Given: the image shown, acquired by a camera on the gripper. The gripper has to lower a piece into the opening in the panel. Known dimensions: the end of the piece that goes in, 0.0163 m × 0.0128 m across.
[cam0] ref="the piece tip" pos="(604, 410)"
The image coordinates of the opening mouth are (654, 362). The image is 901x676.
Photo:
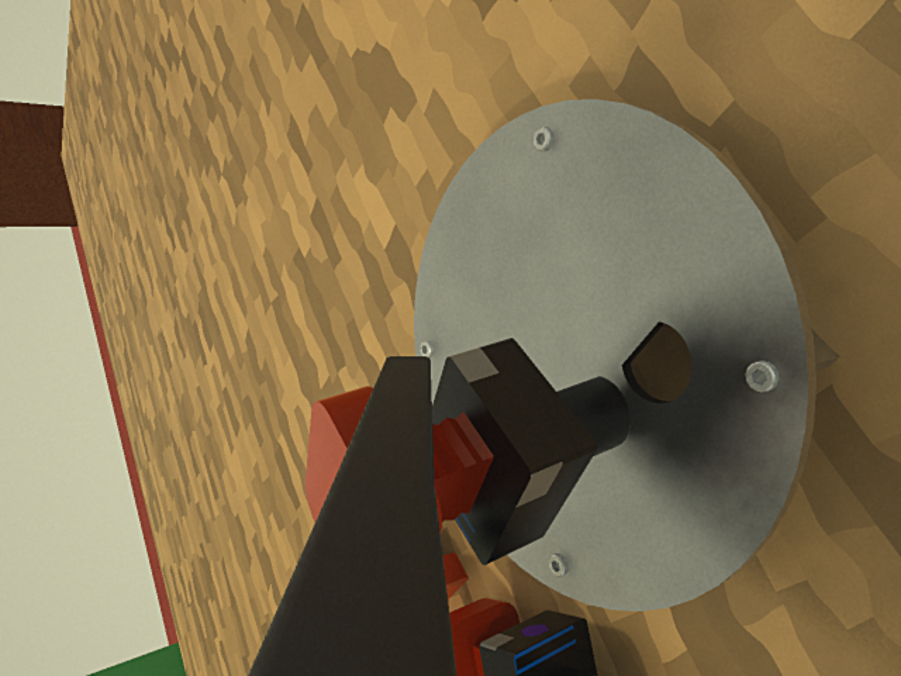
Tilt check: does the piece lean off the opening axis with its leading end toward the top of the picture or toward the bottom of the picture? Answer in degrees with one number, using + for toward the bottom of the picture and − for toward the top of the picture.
-6

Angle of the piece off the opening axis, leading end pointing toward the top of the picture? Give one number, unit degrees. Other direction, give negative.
6

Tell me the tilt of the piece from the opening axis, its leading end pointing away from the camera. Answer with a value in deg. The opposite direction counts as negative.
-9

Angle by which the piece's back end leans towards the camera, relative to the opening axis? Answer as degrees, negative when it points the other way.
-9

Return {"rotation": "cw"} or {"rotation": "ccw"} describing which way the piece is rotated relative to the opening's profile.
{"rotation": "ccw"}

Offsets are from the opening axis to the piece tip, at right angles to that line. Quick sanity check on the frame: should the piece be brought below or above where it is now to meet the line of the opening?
Above

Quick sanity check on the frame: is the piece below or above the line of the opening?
Below

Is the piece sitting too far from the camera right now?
Yes

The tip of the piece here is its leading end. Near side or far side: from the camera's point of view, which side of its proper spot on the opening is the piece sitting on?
Far side
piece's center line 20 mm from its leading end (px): (532, 438)
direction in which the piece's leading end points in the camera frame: [0.85, -0.24, 0.47]
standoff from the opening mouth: 4 mm
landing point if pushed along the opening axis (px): (615, 407)
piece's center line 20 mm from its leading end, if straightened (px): (539, 426)
